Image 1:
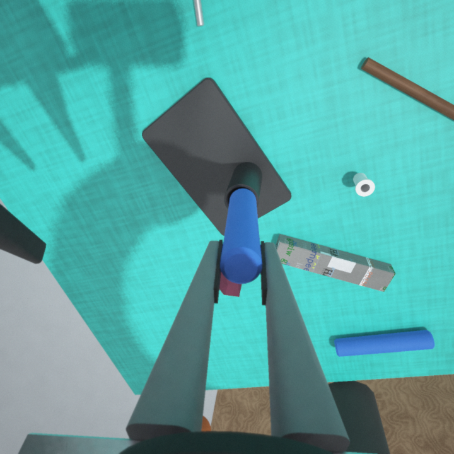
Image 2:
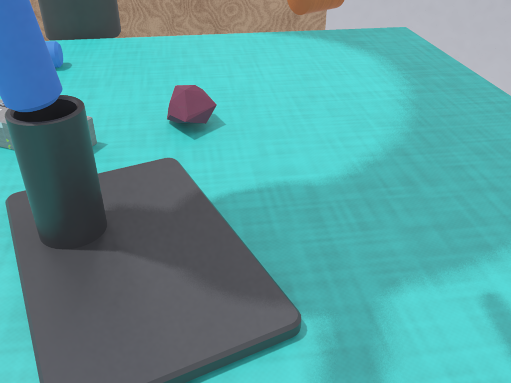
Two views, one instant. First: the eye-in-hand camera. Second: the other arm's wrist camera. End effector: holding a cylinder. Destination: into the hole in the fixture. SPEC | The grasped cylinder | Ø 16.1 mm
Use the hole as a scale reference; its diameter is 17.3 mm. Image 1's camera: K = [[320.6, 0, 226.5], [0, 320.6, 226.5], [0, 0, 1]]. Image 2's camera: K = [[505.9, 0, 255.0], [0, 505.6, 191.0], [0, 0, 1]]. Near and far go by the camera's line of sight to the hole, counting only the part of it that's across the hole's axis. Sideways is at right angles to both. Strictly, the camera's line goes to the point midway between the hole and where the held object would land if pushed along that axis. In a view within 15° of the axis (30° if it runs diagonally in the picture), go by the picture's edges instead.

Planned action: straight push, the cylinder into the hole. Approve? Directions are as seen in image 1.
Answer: No. Swing the cylinder's tail end 4° to the left and 8° away from the viewer, pivoting on its tip. Shift the cylinder 1.0 mm to the left and 1.7 mm away from the viewer. Then slide it straight in.
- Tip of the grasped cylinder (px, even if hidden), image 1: (242, 200)
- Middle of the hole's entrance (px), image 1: (241, 200)
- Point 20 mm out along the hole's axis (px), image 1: (237, 215)
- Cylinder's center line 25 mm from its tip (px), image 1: (242, 214)
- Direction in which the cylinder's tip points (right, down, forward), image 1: [0.05, -0.39, 0.92]
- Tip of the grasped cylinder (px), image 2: (36, 101)
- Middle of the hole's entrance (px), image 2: (45, 108)
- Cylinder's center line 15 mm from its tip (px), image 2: (14, 50)
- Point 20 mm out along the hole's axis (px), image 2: (28, 38)
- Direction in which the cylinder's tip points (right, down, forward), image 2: [0.11, 0.78, 0.62]
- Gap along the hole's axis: 2.8 mm
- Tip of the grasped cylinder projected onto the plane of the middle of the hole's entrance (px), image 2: (38, 110)
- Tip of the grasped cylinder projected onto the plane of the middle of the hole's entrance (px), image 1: (243, 198)
